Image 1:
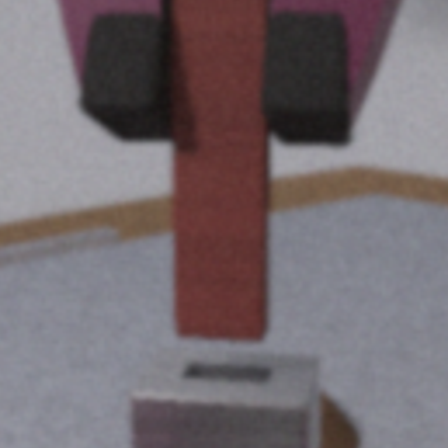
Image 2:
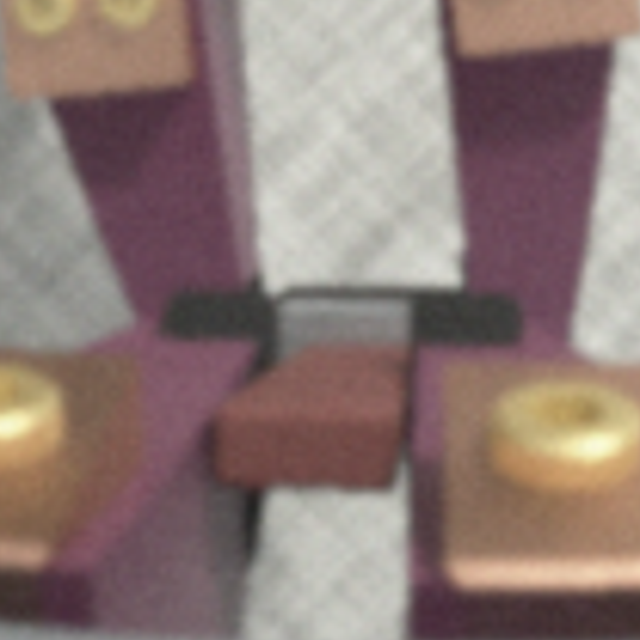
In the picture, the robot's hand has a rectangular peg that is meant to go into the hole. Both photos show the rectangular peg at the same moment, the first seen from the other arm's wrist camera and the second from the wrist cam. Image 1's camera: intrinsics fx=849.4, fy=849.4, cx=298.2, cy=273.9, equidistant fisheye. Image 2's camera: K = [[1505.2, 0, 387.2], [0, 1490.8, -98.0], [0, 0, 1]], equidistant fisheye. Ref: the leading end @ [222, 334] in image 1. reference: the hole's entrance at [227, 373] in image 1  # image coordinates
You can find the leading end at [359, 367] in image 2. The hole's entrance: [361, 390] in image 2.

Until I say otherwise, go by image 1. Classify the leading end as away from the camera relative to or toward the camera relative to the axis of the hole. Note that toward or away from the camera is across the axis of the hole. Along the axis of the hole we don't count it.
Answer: Toward
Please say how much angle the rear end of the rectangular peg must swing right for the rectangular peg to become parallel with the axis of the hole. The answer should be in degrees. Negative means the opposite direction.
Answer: -0.1
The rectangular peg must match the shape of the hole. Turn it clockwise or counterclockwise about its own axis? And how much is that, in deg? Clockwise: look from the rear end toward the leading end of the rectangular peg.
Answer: Counterclockwise, 0.3 degrees
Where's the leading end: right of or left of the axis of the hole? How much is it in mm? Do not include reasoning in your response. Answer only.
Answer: Left, 0.5 mm
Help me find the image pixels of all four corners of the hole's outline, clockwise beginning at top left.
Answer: [189, 362], [274, 368], [268, 383], [179, 377]
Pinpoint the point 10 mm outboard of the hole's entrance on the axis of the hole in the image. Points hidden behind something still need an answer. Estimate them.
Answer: [227, 283]
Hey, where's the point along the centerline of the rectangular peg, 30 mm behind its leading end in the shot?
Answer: [223, 35]
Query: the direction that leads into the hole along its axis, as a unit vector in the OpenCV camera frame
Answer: [-0.02, 0.96, 0.27]
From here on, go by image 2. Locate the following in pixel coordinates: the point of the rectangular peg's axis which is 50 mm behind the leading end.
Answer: [312, 439]
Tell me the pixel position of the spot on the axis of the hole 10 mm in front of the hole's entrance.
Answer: [356, 401]
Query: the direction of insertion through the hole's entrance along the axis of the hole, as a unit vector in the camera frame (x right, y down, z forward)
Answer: [0.03, 0.23, 0.97]
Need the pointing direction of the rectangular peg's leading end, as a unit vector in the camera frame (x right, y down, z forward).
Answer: [0.03, 0.23, 0.97]
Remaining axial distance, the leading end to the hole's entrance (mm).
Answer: 5.2 mm
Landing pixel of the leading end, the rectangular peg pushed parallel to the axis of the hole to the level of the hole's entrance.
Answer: [362, 363]
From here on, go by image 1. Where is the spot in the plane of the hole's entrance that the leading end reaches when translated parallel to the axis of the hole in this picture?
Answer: [222, 381]
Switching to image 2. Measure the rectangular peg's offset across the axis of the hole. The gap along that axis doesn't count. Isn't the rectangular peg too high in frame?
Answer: Yes
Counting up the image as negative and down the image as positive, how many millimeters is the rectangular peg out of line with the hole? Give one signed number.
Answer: -2.4 mm
